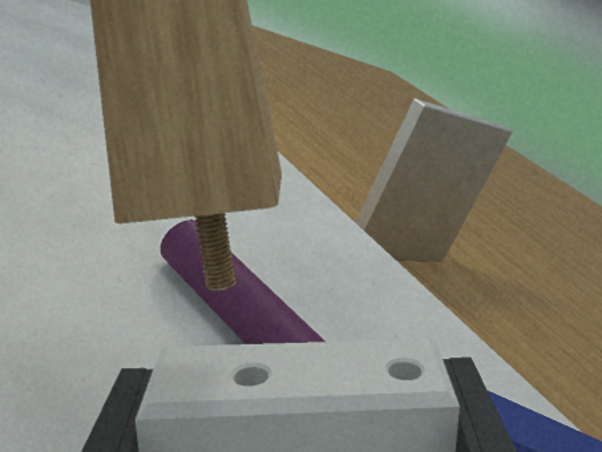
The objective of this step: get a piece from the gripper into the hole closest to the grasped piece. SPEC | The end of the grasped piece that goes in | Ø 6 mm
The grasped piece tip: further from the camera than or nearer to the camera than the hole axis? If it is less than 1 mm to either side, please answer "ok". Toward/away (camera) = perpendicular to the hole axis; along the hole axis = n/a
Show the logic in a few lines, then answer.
Tip at (221, 284), hole at (251, 374)
Gap along the axis ≈ 22.7 mm
Pushed straight in, it lands at (226, 380)
Its miss has a component of 4.6 px nearer to the camera
Scale that way ≈ 2.67 px/mm
Offset = 4.6 / 2.67 = 1.7 mm
Final answer: nearer
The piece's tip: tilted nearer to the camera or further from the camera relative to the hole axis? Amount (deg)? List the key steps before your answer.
If it were straight, the piece would be seen about 64° from end-on
It's seen about 68° from end-on
Its rear end leans 68 - 64 = 4° further from the camera, so its tip points nearer to the camera
Final answer: nearer, 4°
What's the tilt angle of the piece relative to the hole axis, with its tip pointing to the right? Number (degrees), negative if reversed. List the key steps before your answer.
Tip at (221, 284)
50 mm back along its center line: (179, 25)
If it were straight, that would be at (206, 25)
The difference has a component of 28.4 px to the left
At about 5.92 px/mm, that's 28.4 / 5.92 = 4.8 mm
Its rear end leans asin(4.8 / 50) = 6° that way, so its tip points to the right
Final answer: +6
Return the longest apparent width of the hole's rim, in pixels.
35 px
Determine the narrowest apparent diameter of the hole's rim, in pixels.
20 px
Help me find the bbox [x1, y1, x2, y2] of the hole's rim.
[233, 364, 268, 384]
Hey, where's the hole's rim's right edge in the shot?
(268, 372)
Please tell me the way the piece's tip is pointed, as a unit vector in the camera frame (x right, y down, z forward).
[0.08, 0.95, 0.30]
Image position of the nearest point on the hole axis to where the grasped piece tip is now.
(247, 279)
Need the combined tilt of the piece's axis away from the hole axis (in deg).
7°
